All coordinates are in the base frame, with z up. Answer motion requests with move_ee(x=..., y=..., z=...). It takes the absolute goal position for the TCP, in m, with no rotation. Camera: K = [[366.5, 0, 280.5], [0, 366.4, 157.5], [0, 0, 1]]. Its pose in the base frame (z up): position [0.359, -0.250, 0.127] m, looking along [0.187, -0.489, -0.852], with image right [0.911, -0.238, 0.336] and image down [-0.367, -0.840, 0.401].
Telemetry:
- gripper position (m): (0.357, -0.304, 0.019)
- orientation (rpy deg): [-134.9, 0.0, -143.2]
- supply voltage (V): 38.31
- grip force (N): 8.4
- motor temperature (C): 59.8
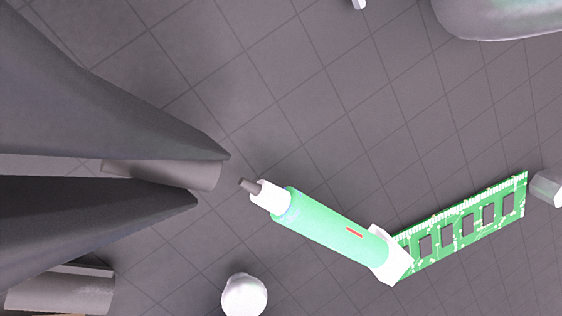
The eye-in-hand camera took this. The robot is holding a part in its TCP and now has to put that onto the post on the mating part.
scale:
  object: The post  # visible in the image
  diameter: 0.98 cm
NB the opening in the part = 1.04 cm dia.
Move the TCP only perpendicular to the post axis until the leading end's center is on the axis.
move_ee(x=0.357, y=-0.304, z=0.013)
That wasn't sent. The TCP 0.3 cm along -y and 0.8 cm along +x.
move_ee(x=0.365, y=-0.307, z=0.019)
